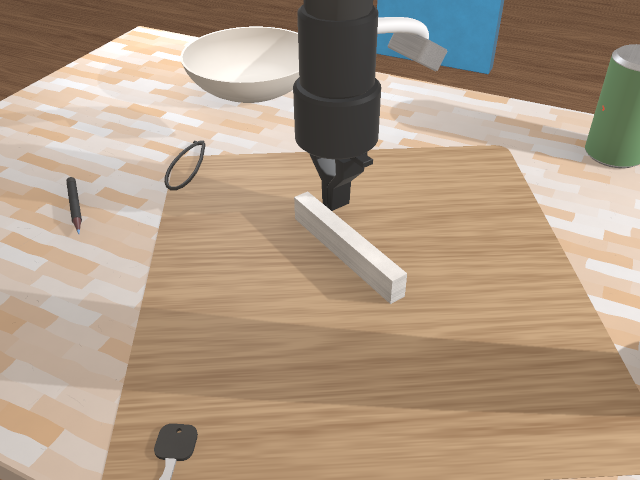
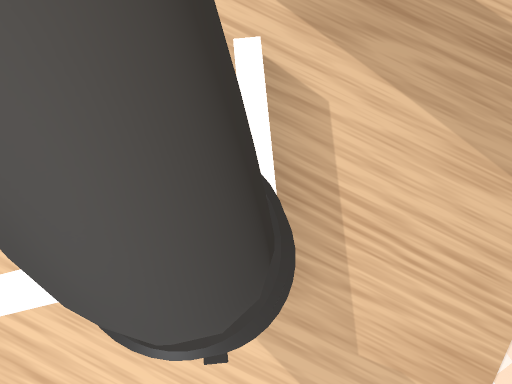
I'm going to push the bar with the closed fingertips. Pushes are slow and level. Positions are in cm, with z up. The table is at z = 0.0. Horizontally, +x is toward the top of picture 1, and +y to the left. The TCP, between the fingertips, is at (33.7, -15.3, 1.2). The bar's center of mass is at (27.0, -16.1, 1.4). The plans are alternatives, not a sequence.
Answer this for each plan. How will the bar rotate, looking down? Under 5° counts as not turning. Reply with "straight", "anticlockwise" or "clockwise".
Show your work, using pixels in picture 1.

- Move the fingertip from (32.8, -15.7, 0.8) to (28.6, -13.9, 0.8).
Center of mass: (346, 243)
Path: (340, 211) to (322, 238)
Looking along the push, its line passes 2.7 cm right of the center of mass.
Pushing on the right turns it counterclockwise.
Answer: anticlockwise

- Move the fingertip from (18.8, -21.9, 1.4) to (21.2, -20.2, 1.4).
Center of mass: (346, 243)
Path: (418, 305) to (394, 285)
The line of the push goes through the center of mass.
That leaves almost no lever to turn it.
Answer: straight

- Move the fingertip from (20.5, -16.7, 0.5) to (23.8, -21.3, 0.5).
Center of mass: (346, 243)
Path: (355, 298) to (403, 273)
Looking along the push, its line passes 5.6 cm right of the center of mass.
Pushing on the right turns it counterclockwise.
Answer: anticlockwise

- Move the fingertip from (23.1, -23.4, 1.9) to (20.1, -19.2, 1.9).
Center of mass: (346, 243)
Path: (429, 266) to (384, 290)
Looking along the push, its line passes 7.4 cm left of the center of mass.
Pushing on the left turns it clockwise.
Answer: clockwise

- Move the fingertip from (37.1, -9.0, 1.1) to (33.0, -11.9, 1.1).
Center of mass: (346, 243)
Path: (277, 186) to (303, 208)
The line of the push goes through the center of mass.
That leaves almost no lever to turn it.
Answer: straight
